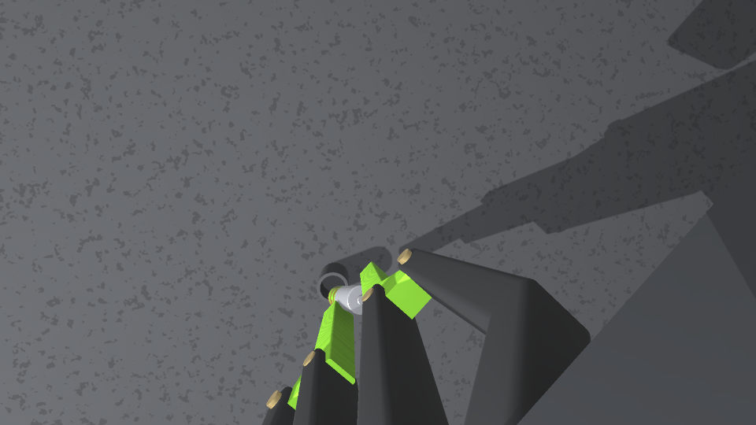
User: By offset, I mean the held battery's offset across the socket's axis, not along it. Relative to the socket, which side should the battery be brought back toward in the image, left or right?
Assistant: Left
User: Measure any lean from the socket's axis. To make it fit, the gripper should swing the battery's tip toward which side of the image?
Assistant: Right
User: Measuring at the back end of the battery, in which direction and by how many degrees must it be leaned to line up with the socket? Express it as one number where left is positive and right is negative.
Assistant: +10°
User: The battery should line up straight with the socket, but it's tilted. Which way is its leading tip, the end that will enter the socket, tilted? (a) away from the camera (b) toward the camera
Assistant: a
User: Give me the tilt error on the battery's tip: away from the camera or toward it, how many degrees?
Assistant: Away from the camera, 18°
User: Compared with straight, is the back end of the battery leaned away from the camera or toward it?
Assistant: Toward the camera
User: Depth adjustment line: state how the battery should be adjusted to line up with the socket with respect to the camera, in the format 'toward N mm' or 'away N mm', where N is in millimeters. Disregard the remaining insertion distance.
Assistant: toward 1.0 mm
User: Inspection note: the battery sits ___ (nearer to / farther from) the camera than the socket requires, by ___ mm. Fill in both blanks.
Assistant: Farther from, 1.0 mm
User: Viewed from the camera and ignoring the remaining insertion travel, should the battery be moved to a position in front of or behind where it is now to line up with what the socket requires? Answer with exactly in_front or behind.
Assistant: in_front
